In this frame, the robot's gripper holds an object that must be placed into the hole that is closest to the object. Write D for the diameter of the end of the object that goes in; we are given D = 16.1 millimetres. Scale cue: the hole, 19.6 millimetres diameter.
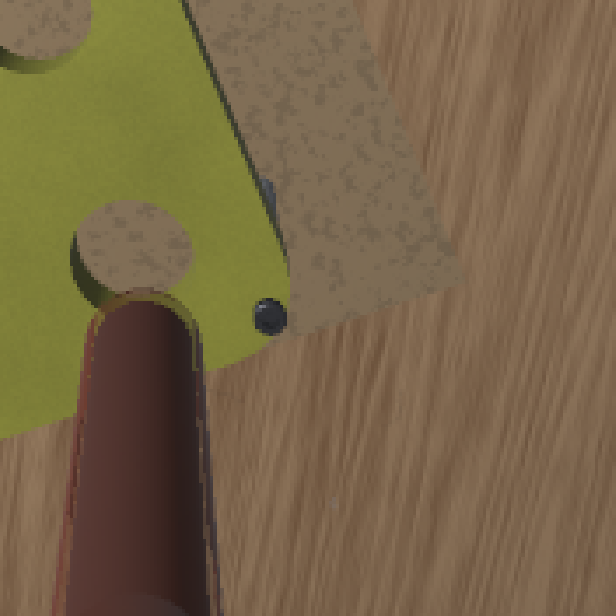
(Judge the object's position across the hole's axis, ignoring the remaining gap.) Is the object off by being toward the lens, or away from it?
Away from the lens, 1.7 mm.

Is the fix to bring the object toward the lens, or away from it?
Toward the lens, 1.7 mm.

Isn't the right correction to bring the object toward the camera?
Yes

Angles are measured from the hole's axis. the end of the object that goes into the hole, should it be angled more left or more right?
right

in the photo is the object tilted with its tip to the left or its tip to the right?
left

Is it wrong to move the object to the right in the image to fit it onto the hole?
Yes

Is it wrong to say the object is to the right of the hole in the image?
No

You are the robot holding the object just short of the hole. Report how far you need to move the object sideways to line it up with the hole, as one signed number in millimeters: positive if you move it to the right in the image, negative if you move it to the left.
-3.5 mm

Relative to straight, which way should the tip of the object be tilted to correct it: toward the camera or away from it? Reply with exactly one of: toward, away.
toward

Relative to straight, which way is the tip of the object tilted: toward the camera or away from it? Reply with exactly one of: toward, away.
away
